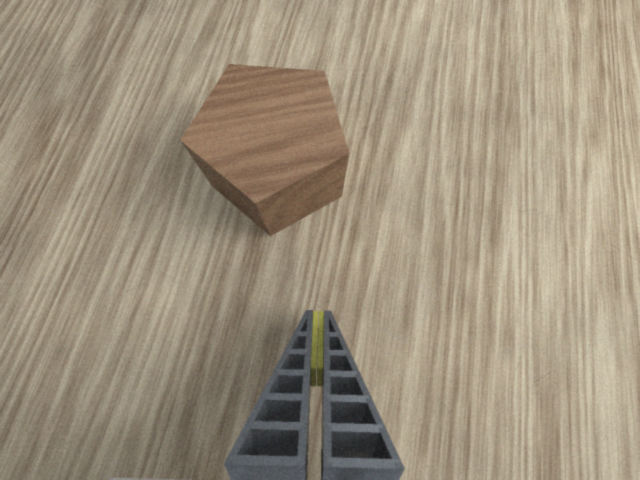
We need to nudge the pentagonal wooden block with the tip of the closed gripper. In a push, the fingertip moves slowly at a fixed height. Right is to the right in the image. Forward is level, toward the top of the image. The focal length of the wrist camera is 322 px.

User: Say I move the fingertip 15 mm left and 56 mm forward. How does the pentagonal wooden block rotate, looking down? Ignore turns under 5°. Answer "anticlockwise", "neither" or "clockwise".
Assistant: neither

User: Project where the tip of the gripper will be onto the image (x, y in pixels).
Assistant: (286, 198)

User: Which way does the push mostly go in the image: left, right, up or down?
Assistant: up

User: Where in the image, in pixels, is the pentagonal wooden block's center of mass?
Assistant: (274, 151)

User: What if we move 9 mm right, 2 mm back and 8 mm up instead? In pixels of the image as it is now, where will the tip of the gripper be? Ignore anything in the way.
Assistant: (340, 324)

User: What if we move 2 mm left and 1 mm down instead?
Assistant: (314, 320)

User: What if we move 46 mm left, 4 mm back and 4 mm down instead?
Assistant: (212, 331)
